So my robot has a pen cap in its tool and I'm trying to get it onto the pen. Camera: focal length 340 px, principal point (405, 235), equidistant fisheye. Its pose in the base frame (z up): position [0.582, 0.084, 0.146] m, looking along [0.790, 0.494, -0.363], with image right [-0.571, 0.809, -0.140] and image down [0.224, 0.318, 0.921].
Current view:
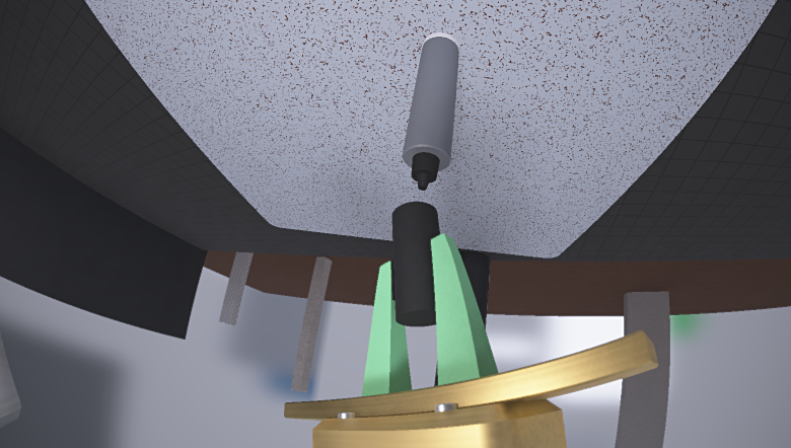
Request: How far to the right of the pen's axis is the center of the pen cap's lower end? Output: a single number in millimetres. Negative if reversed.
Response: -1.3
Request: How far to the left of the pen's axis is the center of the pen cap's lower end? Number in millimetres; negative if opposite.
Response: 1.3
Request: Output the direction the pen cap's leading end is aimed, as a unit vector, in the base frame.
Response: [0.26, -0.04, -0.96]
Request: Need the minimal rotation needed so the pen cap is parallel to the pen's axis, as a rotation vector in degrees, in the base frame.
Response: [2, 15, 0]
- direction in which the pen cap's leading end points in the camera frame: [-0.05, -0.84, 0.54]
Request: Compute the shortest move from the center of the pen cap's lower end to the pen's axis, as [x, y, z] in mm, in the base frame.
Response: [0.4, 1.8, 0.0]
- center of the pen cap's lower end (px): (414, 214)
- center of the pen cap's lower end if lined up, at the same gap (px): (418, 217)
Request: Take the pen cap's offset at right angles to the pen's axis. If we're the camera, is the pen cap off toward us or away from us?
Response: toward us
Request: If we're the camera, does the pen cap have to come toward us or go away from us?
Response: away from us
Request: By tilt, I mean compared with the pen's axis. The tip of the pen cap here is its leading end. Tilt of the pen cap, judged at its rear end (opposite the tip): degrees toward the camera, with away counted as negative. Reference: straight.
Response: 12°
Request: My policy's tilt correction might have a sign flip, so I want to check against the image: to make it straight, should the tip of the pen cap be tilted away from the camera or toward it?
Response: The tip should be tilted toward the camera.
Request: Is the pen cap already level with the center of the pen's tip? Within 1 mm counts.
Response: no
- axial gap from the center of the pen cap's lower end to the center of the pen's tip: 11.6 mm
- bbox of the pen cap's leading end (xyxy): [391, 200, 437, 227]
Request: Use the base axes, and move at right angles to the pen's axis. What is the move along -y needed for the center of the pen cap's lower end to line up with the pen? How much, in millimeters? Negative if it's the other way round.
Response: -1.8
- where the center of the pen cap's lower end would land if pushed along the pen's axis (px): (418, 186)
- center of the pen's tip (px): (422, 188)
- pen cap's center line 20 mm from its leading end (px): (418, 266)
